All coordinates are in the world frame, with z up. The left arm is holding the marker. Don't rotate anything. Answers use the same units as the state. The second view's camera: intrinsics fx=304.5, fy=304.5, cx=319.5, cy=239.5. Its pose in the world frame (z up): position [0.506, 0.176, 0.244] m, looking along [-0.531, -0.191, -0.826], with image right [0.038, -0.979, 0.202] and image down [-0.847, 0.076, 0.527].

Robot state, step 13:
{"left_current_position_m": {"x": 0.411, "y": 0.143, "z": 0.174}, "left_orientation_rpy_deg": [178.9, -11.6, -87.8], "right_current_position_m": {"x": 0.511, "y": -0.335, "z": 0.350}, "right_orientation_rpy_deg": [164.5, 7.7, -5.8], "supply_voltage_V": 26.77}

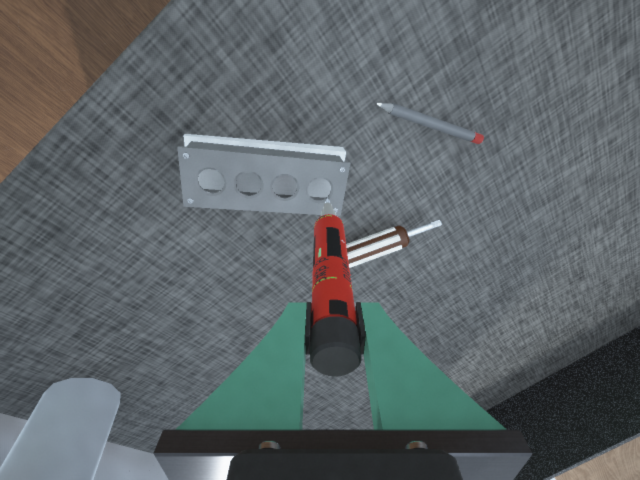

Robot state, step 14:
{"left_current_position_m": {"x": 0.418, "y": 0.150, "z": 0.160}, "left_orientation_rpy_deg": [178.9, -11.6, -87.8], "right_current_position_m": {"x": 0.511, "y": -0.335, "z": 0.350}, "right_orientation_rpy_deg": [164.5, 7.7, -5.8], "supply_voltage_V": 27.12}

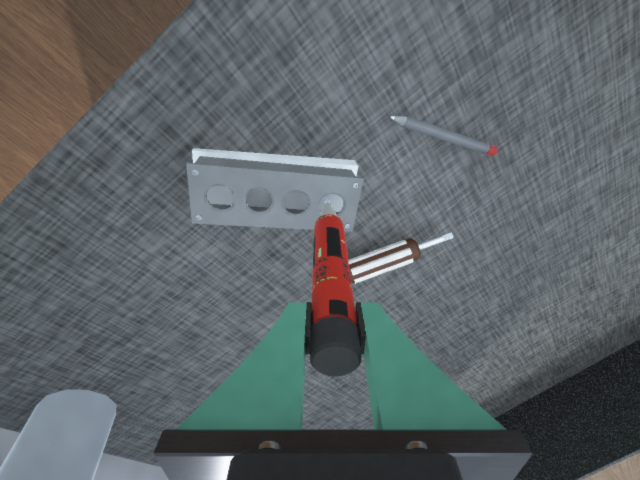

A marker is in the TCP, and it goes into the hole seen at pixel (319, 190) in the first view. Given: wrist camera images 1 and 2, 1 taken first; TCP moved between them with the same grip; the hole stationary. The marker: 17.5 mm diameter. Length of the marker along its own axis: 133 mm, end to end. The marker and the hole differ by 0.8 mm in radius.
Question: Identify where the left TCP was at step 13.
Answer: {"x": 0.411, "y": 0.143, "z": 0.174}

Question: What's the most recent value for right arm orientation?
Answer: [164.5, 7.7, -5.8]
